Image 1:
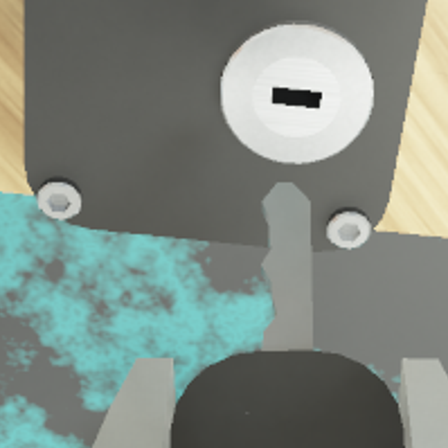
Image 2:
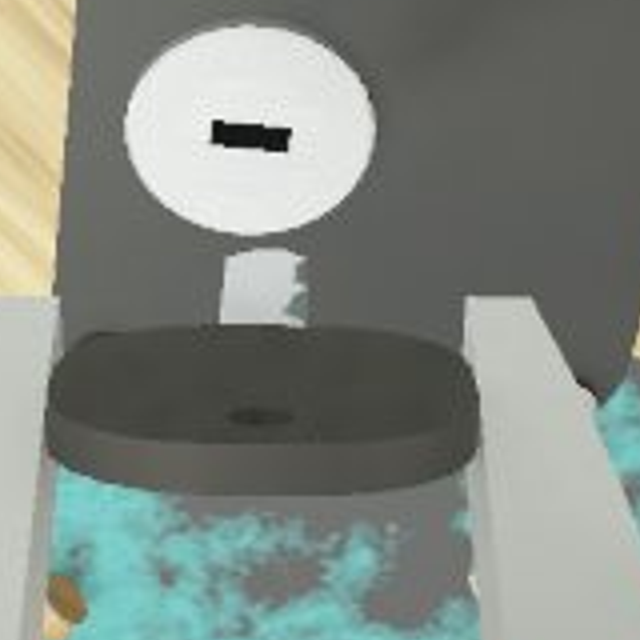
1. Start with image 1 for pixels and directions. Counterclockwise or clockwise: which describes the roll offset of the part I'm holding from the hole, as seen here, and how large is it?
Counterclockwise, 7°.
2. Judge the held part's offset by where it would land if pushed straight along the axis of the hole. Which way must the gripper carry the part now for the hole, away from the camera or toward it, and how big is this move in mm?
Toward the camera, 2.1 mm.
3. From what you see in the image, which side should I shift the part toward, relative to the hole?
The right
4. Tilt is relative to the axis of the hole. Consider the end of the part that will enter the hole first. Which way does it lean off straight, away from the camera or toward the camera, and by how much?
Toward the camera, 24°
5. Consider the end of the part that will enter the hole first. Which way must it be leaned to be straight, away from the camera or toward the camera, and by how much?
Away from the camera, 24°
